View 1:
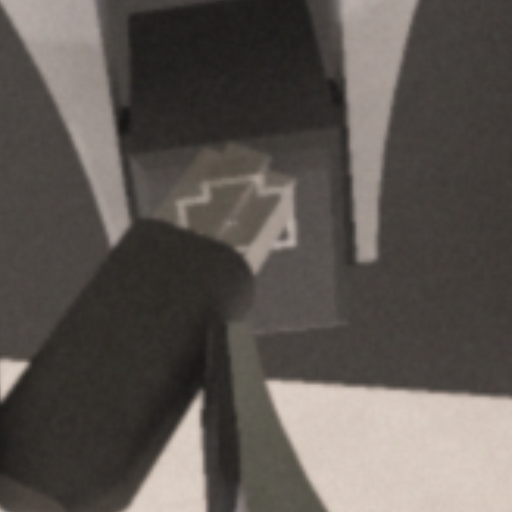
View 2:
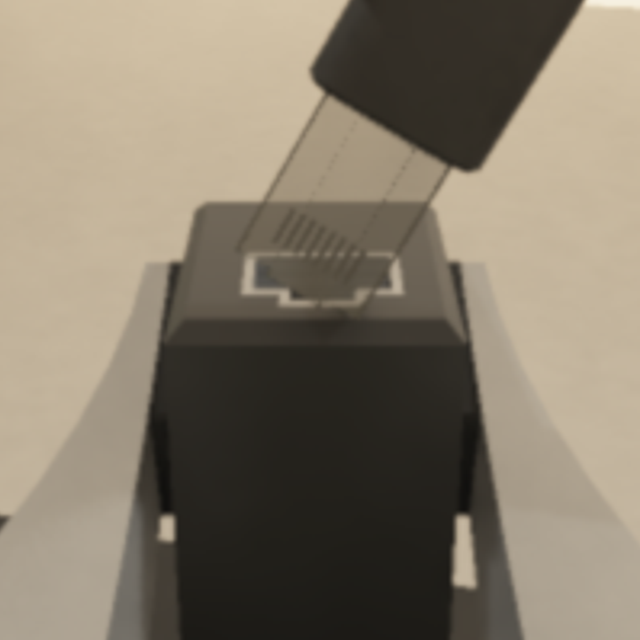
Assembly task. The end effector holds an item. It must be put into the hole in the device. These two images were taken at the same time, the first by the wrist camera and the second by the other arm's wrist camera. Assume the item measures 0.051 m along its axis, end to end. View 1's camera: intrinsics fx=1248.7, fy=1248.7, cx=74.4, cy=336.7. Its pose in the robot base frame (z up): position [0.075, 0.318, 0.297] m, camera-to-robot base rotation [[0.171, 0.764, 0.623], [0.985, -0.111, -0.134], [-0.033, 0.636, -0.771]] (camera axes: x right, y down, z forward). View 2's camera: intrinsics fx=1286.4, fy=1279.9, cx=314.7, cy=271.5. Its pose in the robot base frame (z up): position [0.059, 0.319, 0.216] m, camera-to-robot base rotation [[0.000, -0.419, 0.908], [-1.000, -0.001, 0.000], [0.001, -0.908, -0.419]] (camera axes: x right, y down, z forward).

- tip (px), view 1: (248, 181)
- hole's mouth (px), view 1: (236, 222)
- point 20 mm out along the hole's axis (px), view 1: (249, 324)
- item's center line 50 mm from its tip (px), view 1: (31, 503)
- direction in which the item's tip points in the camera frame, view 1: [0.49, -0.69, 0.53]
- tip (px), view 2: (301, 277)
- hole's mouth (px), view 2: (322, 273)
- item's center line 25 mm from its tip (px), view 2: (457, 14)
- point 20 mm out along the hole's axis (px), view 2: (322, 57)
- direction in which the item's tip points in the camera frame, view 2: [-0.49, 0.83, 0.26]
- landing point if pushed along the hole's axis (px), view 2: (301, 312)
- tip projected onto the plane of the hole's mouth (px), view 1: (245, 166)

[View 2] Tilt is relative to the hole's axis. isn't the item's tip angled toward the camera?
yes

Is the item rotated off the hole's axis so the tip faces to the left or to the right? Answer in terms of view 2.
left

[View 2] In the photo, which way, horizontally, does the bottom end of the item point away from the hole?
Left

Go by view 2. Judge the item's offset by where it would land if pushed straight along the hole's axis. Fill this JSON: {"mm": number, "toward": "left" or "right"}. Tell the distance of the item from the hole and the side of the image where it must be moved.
{"mm": 2, "toward": "right"}

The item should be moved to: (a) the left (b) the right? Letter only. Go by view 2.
b

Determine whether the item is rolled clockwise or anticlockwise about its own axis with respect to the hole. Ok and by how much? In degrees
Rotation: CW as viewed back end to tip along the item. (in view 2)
clockwise, 10 degrees

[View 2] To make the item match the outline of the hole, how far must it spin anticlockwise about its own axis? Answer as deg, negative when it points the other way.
+10

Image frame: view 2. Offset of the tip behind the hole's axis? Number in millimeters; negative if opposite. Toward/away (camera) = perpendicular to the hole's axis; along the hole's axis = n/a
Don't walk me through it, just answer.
-8

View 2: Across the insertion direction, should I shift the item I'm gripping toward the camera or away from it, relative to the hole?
I should shift it away from the camera.

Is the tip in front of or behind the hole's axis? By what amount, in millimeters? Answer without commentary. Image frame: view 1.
in front, 8 mm

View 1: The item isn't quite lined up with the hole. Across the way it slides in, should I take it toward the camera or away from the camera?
away
